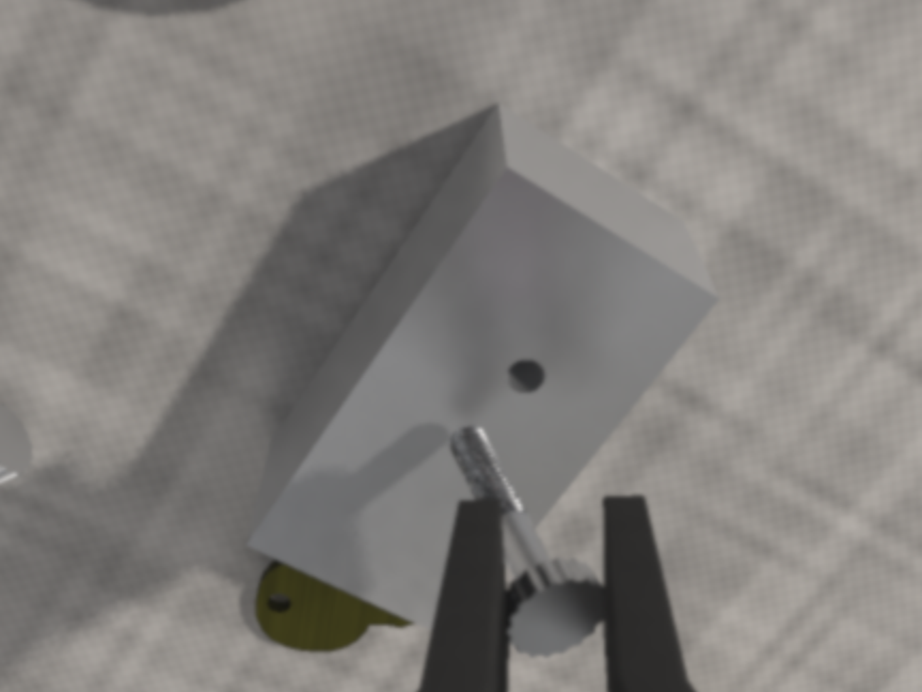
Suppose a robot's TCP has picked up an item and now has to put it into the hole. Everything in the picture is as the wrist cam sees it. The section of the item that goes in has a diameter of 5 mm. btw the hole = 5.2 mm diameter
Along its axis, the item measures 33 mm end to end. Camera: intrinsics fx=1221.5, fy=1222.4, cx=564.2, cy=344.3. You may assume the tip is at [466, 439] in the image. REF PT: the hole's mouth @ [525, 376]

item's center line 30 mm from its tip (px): [548, 598]
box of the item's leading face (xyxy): [448, 424, 483, 453]
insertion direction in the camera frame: [-0.09, -0.46, 0.88]
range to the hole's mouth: 16.3 cm
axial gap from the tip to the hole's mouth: 4.9 mm
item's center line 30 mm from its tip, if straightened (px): [470, 584]
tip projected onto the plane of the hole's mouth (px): [465, 420]

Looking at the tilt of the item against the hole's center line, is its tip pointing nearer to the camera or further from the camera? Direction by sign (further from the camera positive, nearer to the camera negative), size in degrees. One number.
-8

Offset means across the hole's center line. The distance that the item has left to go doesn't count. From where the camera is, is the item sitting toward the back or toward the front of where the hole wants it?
back
